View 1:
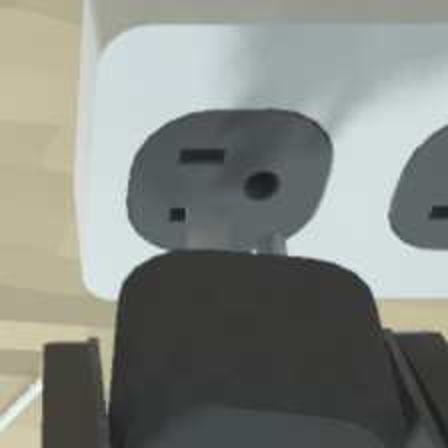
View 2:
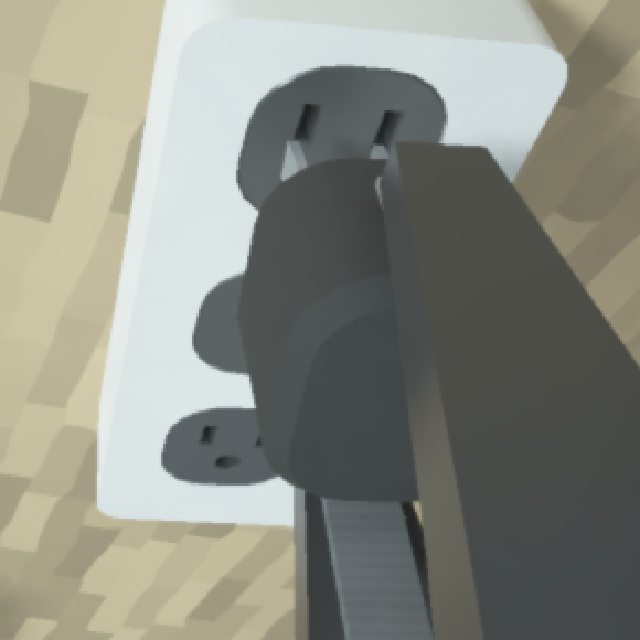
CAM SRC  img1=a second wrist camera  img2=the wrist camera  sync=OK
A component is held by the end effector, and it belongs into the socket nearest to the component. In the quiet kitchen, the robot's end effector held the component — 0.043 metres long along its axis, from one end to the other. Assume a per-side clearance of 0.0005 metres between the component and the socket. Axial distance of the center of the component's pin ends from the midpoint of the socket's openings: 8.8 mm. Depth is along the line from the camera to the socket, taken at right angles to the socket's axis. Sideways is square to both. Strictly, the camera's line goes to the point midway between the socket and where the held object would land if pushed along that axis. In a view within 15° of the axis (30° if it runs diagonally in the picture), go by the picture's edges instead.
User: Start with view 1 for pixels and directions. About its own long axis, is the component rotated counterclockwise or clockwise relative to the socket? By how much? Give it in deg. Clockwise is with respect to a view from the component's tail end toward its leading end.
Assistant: counterclockwise, 2°

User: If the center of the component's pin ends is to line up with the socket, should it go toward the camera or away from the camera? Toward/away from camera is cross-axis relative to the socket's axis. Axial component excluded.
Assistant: toward

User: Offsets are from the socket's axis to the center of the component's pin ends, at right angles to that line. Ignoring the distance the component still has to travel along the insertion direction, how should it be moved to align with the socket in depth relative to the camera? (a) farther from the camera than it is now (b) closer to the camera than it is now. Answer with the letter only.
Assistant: b

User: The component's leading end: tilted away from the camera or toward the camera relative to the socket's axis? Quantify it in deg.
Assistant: away, 4°

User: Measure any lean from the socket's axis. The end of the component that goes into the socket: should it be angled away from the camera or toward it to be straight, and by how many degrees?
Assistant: Toward the camera, 4°

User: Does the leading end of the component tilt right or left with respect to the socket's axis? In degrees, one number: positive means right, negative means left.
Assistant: 9
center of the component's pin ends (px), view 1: (233, 239)
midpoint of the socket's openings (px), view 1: (227, 186)
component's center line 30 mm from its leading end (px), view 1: (243, 386)
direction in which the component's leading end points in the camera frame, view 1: [0.15, -0.64, 0.75]
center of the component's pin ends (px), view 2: (324, 187)
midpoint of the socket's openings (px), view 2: (339, 151)
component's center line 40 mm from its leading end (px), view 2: (401, 390)
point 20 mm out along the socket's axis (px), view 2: (364, 246)
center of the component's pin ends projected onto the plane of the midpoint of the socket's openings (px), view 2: (315, 149)
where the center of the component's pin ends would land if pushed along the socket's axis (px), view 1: (223, 204)

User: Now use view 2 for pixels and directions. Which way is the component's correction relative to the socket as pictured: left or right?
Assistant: Right

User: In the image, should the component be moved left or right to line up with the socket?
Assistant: Right
